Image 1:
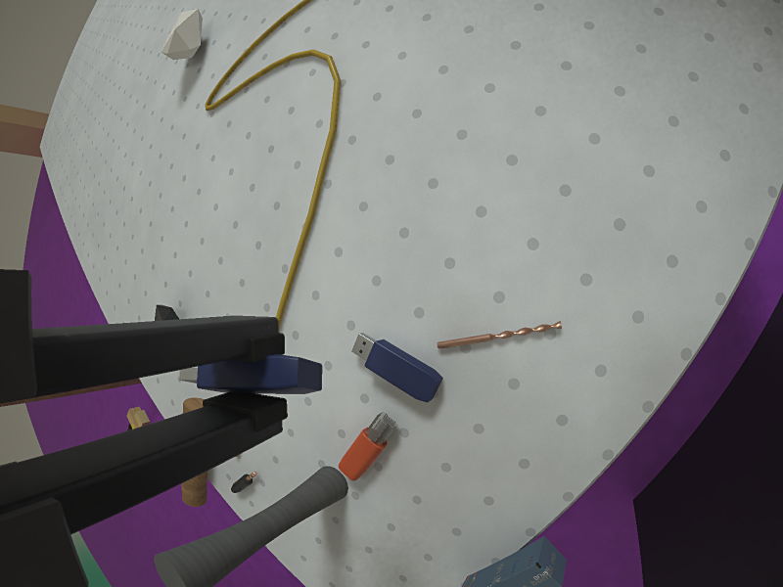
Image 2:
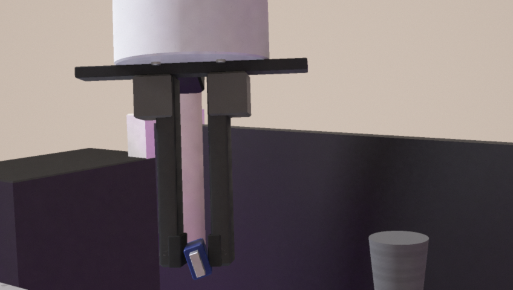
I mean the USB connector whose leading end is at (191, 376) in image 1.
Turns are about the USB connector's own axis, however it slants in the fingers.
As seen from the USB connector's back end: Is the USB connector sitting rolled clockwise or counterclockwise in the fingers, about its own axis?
clockwise
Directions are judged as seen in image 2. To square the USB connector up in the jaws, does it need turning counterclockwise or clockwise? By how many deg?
clockwise, 17°
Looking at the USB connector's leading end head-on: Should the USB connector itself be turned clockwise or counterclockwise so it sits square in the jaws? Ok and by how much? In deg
clockwise, 17°
